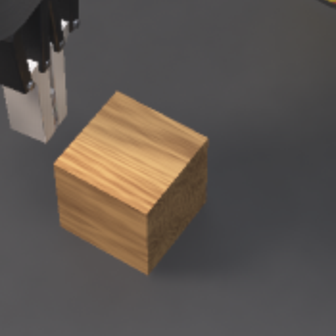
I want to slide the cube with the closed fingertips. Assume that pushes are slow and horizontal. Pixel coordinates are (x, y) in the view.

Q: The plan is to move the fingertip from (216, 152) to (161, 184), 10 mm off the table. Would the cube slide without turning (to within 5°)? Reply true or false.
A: true
